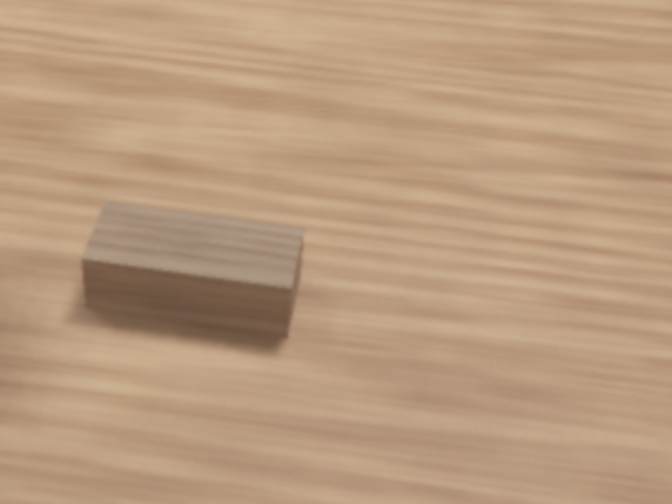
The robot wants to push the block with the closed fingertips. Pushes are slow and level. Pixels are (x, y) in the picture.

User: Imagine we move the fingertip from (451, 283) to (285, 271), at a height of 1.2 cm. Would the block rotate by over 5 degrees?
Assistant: No.

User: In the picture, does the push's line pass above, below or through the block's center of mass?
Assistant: Through it

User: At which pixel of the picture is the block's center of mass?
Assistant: (194, 267)

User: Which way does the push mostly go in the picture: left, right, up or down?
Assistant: left
